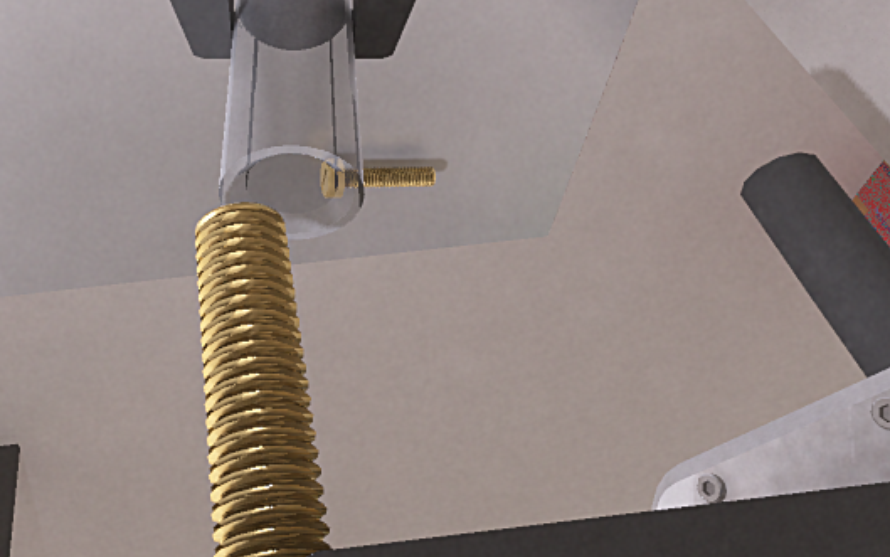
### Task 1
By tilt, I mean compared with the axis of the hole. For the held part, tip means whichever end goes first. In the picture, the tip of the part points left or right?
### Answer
left

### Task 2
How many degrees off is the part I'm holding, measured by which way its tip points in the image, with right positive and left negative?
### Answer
-8°

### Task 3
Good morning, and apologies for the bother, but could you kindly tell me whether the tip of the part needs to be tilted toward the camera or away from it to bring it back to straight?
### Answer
Away

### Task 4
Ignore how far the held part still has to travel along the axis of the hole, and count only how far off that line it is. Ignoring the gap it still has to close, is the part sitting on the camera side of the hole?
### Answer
No

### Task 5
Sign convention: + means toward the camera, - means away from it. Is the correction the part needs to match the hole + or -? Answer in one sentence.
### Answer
The correction is +.

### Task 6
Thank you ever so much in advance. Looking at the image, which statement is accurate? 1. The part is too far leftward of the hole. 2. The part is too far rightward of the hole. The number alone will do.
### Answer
1

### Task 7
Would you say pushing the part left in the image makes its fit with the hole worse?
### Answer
Yes

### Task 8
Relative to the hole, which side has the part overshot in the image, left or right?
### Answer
Left
